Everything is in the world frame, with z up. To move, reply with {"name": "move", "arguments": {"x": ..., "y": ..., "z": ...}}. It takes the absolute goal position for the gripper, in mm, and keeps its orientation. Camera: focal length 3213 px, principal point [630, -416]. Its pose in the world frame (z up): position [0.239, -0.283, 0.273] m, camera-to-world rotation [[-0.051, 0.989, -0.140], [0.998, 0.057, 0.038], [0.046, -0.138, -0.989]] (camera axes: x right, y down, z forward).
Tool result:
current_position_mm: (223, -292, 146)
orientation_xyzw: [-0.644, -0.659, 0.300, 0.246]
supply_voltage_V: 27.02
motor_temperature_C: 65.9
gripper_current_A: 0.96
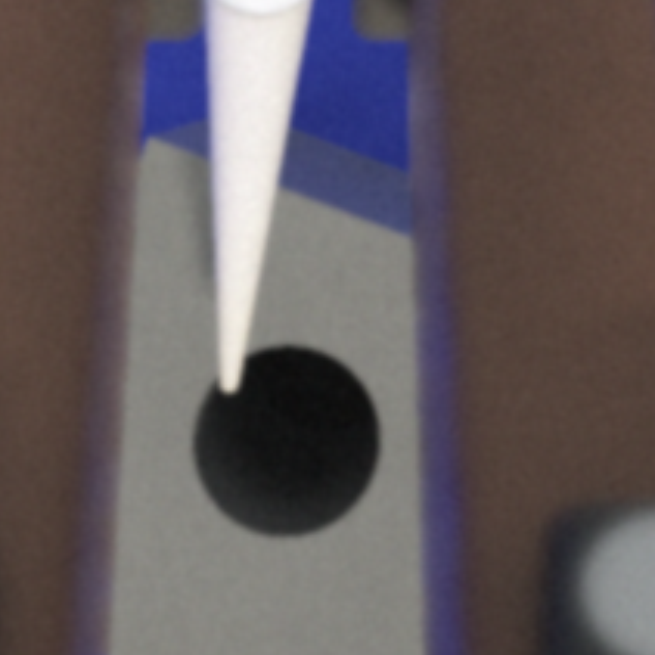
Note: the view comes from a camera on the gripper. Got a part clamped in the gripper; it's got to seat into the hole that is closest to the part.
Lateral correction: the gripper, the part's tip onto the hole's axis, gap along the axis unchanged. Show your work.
Now at (223, -292, 146)
Move by (4, 3, 0)
x: 223 + 4 = 227
y: -292 + 3 = -289
z: 146 + 0 = 146
Answer: {"name": "move", "arguments": {"x": 227, "y": -289, "z": 146}}
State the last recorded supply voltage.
27.02 V
